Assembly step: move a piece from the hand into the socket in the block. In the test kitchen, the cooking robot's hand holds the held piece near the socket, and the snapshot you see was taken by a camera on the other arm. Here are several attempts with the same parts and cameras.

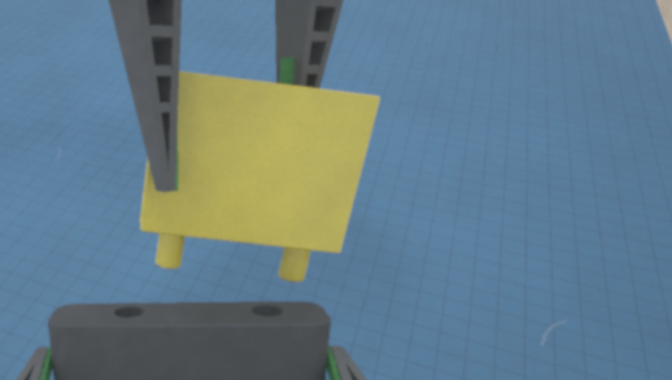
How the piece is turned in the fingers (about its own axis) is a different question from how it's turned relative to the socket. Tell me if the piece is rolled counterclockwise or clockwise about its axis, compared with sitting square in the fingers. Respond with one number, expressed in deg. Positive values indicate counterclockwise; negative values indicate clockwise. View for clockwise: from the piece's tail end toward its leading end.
-30

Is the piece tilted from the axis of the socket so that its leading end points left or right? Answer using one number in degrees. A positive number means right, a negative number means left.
-9

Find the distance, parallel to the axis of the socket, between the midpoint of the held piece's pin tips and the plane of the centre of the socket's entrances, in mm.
5.4 mm

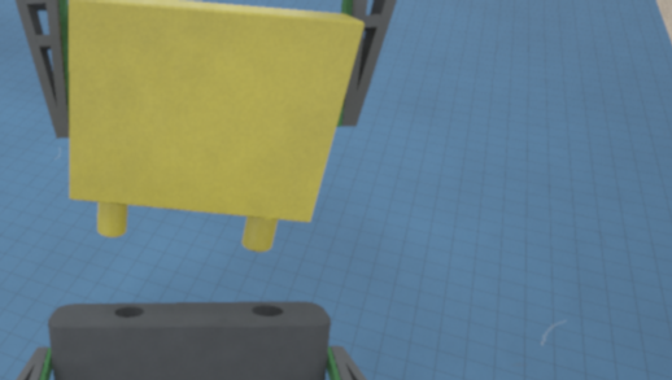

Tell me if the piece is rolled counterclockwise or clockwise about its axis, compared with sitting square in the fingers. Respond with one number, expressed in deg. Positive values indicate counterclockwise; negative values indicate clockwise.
-1

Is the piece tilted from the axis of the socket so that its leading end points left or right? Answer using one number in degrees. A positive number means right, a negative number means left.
-7

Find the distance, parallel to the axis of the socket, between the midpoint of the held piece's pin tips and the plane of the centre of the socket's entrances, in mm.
20.9 mm
